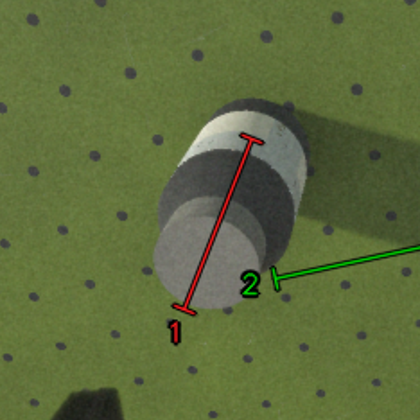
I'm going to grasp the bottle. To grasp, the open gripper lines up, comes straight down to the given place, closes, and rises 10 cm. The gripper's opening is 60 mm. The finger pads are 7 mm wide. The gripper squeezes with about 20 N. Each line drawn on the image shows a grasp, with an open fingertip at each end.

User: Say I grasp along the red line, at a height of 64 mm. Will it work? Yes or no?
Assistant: Yes
